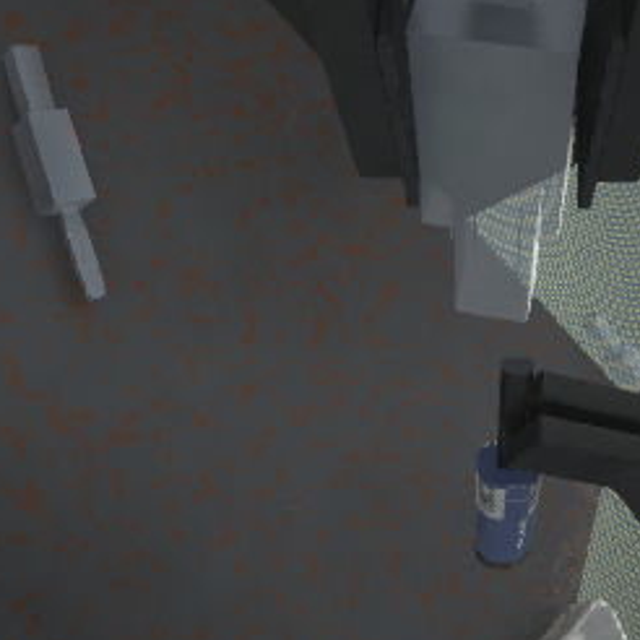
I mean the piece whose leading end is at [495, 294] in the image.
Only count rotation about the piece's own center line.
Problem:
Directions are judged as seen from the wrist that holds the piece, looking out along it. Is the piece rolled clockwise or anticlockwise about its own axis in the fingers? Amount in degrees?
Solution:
Clockwise, 9 deg

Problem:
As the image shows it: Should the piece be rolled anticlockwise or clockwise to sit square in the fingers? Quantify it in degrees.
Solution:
Anticlockwise, 9 deg

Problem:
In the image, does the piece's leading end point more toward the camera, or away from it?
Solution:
Away

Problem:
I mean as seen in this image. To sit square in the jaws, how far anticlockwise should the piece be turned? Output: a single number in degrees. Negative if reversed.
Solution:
9

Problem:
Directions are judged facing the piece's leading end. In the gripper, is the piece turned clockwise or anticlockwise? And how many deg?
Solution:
Anticlockwise, 9 deg
